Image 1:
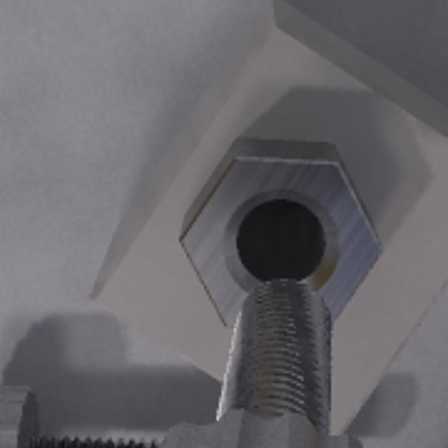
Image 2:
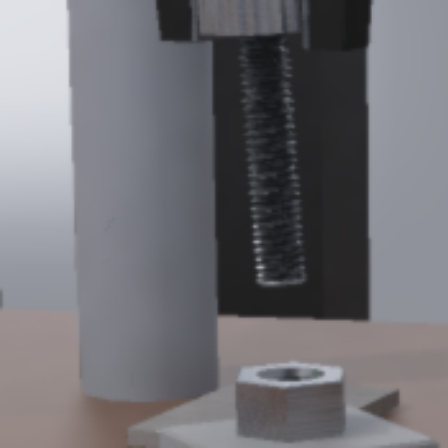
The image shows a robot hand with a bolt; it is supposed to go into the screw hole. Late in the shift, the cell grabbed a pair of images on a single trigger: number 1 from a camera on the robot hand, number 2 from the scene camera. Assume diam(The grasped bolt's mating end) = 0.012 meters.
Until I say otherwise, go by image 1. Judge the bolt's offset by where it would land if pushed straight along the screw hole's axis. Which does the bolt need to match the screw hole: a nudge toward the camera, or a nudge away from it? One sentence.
It needs a nudge toward the camera.

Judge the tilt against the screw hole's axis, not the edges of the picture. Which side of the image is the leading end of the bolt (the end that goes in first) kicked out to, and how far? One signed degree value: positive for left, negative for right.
-3.4°
